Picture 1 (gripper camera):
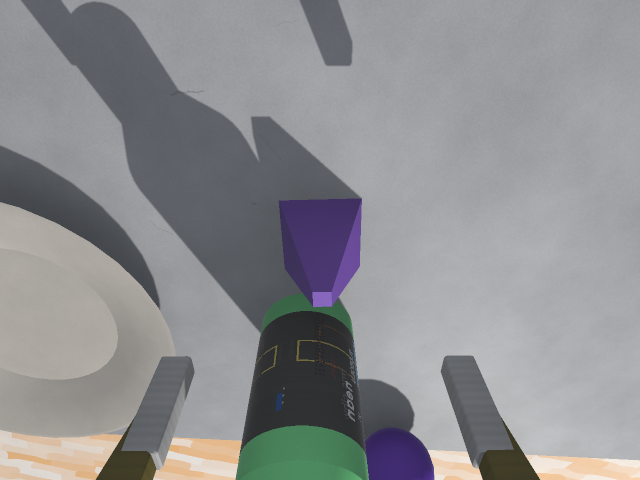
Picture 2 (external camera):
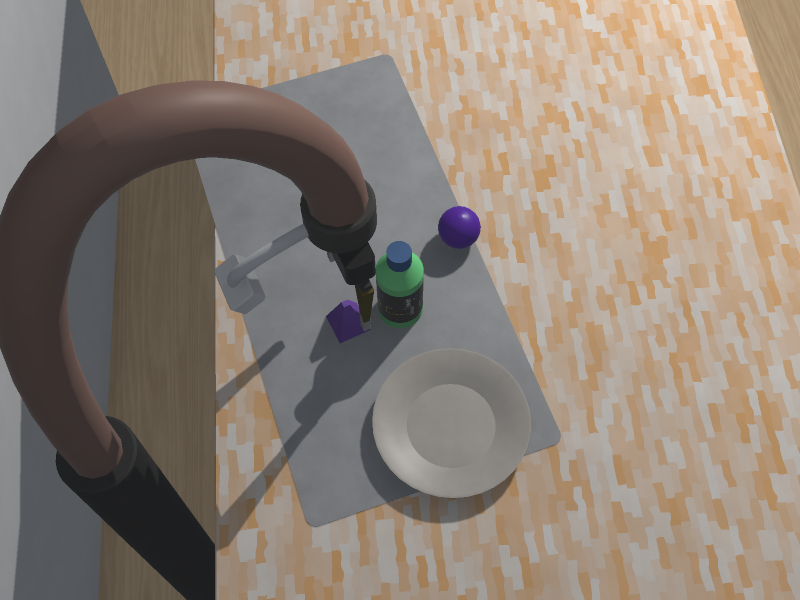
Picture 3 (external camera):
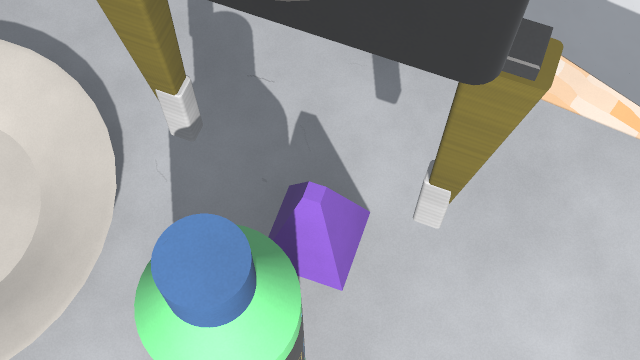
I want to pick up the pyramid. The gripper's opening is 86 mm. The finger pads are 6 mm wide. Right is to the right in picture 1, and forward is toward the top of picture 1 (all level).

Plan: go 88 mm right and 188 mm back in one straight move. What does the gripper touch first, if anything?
The bottle
